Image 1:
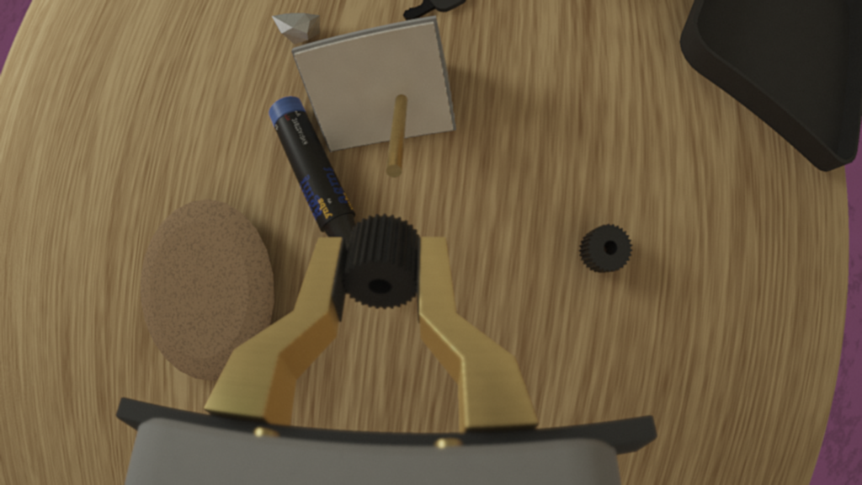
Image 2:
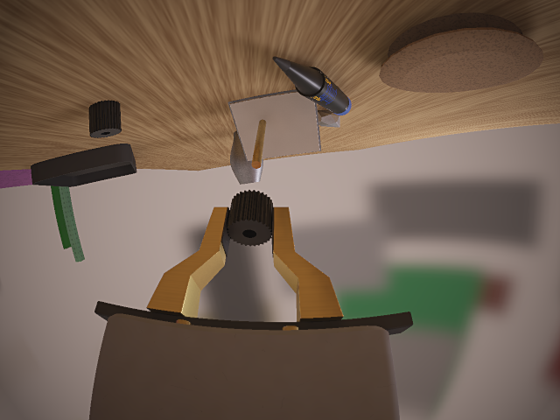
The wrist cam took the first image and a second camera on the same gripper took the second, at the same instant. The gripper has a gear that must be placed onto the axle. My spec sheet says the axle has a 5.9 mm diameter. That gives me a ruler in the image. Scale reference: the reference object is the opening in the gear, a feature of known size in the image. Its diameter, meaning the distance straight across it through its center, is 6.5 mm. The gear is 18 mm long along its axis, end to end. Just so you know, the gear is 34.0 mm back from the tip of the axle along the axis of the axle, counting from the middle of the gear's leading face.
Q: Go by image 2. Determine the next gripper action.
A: Move the gear 0.6 mm left and 0.6 mm to the far side. Then guide it straight on.
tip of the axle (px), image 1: (393, 171)
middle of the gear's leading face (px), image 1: (385, 240)
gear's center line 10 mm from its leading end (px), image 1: (382, 264)
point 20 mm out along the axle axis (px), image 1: (390, 208)
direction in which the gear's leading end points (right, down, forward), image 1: [0.00, -0.70, 0.71]
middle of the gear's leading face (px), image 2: (252, 204)
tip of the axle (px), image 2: (256, 164)
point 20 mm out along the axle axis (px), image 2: (253, 186)
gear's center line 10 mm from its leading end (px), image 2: (250, 220)
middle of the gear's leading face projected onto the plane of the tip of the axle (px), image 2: (257, 164)
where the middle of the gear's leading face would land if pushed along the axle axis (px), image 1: (392, 172)
